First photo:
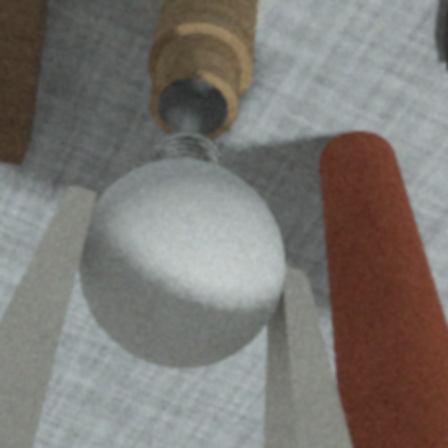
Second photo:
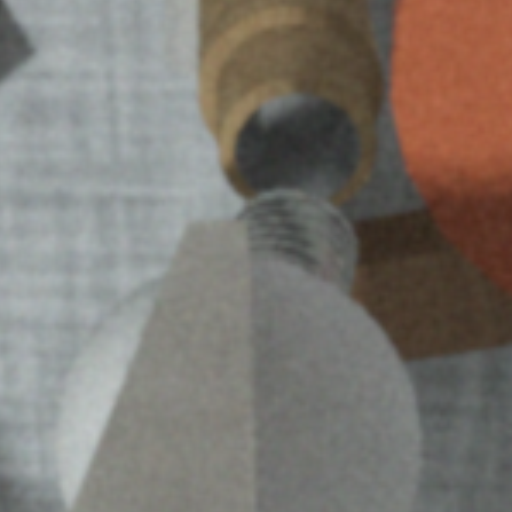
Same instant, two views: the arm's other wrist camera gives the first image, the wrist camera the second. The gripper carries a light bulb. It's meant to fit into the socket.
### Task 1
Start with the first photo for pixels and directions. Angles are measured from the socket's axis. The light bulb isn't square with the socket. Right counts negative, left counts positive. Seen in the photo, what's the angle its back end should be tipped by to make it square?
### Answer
3°
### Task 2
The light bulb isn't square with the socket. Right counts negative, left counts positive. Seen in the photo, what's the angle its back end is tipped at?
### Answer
-3°
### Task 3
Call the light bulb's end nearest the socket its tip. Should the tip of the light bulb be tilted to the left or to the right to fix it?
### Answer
The tip should be tilted to the right.
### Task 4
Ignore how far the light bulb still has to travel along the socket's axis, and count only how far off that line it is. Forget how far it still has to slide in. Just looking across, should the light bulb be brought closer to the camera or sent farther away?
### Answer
farther away
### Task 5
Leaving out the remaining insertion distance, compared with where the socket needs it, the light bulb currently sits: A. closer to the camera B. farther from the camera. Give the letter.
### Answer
A
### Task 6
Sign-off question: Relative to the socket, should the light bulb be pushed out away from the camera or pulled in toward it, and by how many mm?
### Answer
Out away from the camera, 1.4 mm
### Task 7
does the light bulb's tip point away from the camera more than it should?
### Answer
yes
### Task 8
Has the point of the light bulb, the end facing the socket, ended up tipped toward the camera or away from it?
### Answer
Away from it
